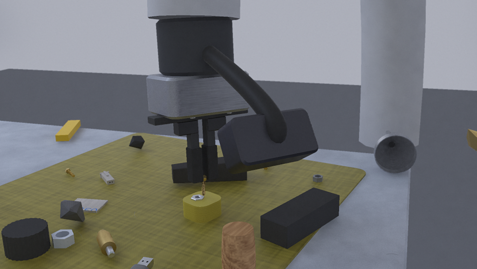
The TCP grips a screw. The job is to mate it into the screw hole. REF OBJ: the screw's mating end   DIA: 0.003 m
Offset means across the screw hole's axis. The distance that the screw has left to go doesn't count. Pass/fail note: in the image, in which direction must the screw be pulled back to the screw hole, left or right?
Left
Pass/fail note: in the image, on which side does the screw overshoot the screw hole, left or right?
Right
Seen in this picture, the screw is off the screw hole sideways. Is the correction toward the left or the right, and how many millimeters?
Toward the left, 5 mm
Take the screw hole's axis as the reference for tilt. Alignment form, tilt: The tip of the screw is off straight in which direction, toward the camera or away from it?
The tip is off straight by 18° away from the camera.
